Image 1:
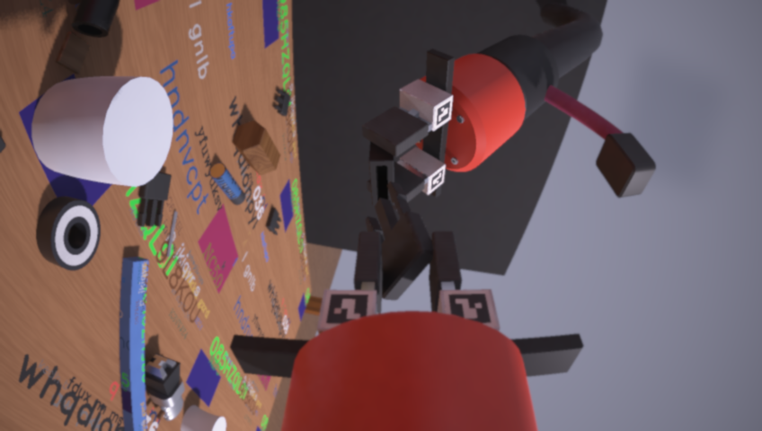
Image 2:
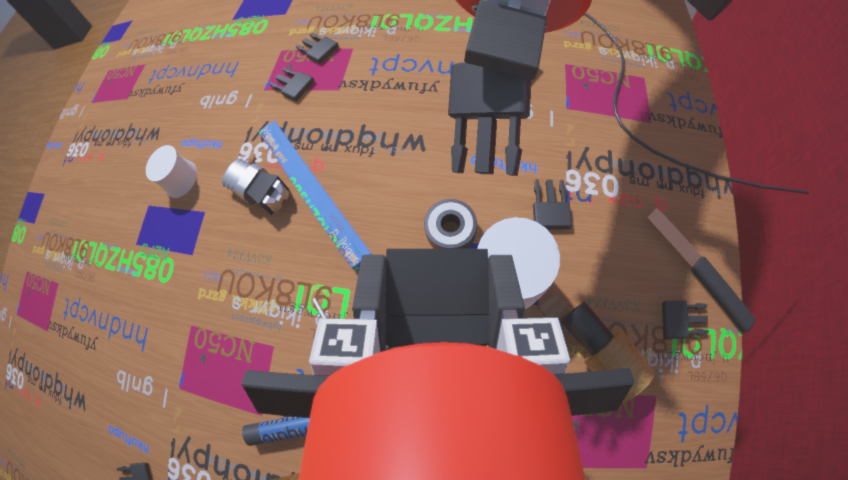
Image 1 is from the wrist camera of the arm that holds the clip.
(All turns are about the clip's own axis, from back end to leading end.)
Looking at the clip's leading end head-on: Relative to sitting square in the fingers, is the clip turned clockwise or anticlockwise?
anticlockwise
